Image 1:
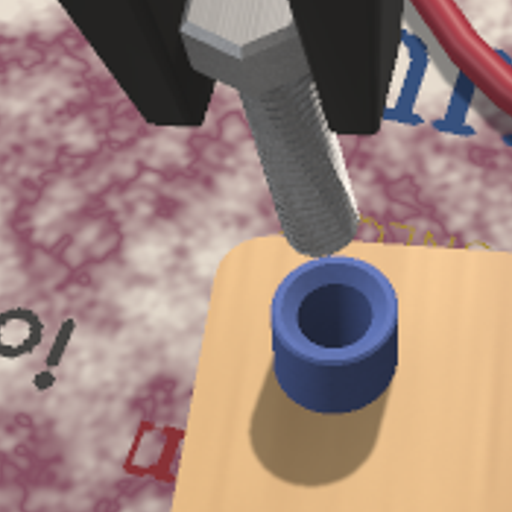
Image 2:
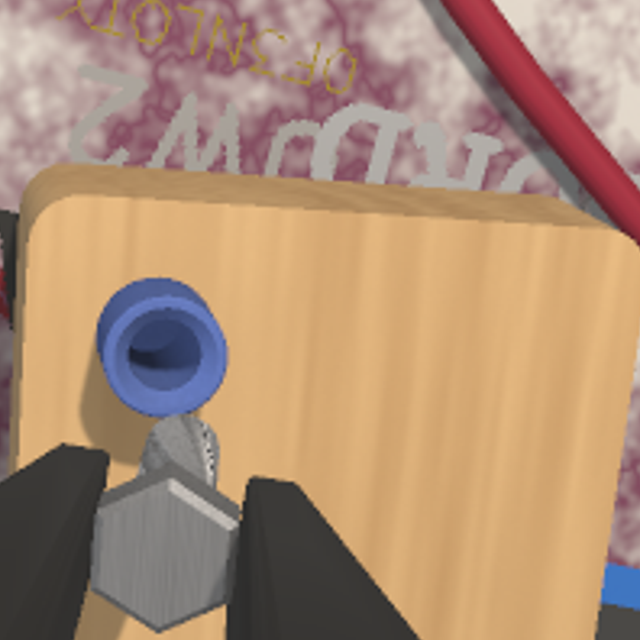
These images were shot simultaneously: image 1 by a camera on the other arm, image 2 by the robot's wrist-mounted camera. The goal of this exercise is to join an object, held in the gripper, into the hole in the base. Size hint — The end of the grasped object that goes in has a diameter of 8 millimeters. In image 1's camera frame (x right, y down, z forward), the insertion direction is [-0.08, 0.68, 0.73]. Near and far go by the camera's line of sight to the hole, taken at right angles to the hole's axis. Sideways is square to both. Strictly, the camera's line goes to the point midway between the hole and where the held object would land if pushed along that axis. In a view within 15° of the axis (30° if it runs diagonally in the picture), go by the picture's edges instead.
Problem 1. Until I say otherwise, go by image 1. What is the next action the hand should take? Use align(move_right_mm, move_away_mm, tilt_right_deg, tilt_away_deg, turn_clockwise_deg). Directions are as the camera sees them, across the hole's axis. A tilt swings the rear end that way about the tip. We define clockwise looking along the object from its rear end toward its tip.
align(1.1, 4.2, 9, -2, 0)
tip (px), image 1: [322, 227]
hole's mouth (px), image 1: [334, 307]
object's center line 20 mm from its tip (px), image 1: [285, 106]
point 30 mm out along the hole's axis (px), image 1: [331, 149]
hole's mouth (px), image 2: [166, 358]
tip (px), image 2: [182, 449]
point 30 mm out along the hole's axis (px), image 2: [199, 431]
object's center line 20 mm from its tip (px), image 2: [172, 504]
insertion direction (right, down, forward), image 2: [-0.19, -0.33, 0.92]
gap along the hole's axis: 22.1 mm
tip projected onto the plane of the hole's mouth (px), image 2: [159, 394]
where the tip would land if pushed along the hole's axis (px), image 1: [325, 340]
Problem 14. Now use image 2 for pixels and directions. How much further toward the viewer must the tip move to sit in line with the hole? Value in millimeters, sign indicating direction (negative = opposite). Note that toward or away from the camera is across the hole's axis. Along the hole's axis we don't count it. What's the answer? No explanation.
3.6
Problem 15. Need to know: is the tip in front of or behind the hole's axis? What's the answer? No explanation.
behind
